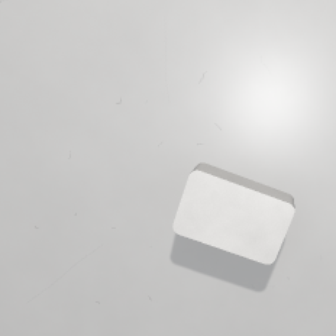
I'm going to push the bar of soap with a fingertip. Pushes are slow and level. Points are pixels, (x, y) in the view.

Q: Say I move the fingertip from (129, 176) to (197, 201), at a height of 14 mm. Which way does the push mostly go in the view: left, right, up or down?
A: right

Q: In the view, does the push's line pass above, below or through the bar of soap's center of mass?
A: Through it

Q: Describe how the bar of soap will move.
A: It slides along with almost no turn.
